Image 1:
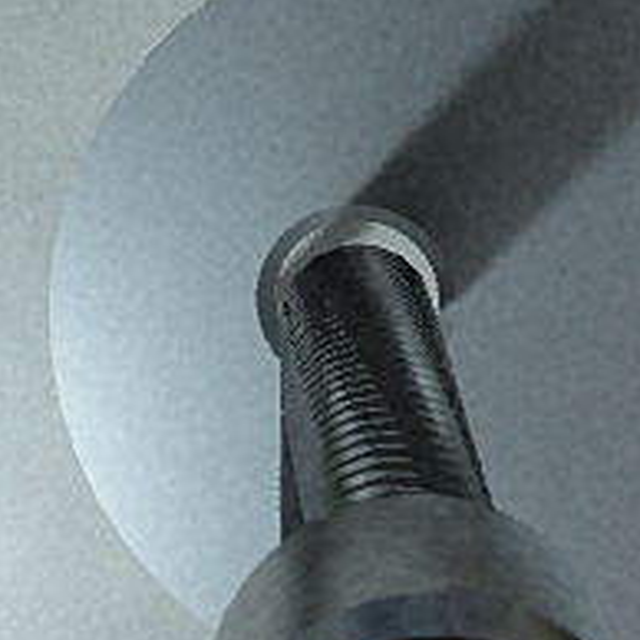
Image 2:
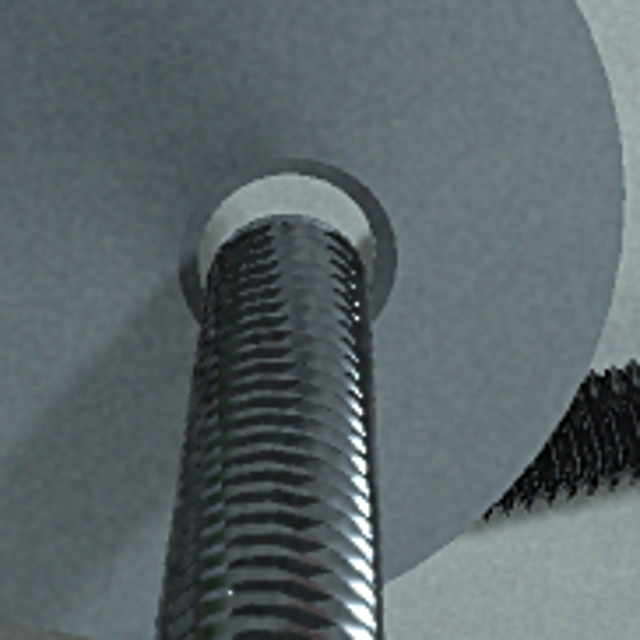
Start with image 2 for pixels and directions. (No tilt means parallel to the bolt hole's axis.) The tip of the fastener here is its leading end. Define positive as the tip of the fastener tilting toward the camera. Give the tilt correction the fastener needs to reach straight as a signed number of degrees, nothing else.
-4
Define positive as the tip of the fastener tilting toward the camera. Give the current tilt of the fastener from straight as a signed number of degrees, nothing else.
4
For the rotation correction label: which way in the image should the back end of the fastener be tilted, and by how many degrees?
Right, 8°
